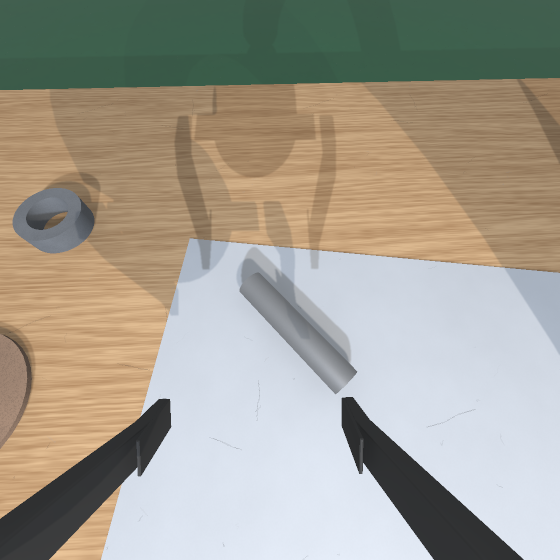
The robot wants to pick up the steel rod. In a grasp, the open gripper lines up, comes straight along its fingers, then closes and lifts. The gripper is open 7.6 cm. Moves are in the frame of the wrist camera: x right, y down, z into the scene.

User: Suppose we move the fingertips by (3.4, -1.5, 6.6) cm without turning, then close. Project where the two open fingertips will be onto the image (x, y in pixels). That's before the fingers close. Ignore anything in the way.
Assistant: (257, 345) and (370, 345)

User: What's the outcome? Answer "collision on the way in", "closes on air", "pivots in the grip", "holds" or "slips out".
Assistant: slips out

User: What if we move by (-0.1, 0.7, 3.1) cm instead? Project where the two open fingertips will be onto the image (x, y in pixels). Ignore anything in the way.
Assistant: (189, 399) and (327, 398)

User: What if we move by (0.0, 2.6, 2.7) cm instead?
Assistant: (189, 439) and (331, 438)

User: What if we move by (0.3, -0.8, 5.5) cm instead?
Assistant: (207, 361) and (327, 360)

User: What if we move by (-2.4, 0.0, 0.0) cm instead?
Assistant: (117, 412) and (287, 411)

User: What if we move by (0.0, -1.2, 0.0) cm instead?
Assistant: (170, 386) and (341, 385)

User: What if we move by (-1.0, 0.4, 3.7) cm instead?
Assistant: (177, 390) and (310, 389)

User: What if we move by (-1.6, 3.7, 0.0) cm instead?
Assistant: (134, 495) and (304, 493)
